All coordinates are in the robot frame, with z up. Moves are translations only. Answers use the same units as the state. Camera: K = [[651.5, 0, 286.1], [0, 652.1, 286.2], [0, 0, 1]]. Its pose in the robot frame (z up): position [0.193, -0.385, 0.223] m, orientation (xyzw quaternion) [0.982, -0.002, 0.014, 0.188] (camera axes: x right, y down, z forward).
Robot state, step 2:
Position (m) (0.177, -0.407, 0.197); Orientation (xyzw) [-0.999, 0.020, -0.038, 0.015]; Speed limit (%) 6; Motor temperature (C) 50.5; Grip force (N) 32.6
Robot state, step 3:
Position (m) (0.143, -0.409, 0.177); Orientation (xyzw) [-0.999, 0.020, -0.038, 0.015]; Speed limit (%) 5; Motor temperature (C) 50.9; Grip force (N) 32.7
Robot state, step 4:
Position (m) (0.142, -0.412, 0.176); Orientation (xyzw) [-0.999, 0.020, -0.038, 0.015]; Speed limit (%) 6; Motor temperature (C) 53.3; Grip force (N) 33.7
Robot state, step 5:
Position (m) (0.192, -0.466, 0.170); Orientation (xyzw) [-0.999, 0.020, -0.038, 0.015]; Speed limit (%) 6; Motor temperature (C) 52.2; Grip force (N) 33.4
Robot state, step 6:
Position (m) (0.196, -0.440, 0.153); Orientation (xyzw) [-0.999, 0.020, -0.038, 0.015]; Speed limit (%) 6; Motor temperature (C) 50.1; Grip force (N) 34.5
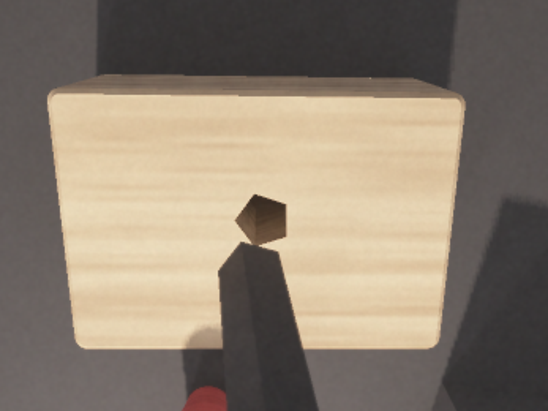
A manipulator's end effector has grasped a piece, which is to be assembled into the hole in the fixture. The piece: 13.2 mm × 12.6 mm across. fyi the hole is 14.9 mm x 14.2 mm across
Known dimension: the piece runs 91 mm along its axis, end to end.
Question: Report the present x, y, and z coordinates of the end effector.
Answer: (0.196, -0.440, 0.153)
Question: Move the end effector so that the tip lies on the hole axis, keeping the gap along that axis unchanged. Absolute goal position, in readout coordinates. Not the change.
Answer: (0.198, -0.442, 0.153)
